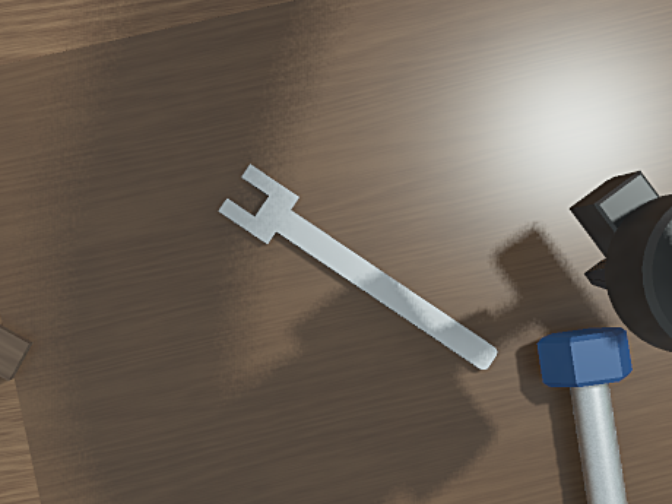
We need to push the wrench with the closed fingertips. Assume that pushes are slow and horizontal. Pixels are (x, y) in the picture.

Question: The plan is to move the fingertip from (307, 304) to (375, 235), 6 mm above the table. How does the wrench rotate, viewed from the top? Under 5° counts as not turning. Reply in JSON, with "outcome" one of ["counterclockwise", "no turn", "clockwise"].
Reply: {"outcome": "clockwise"}
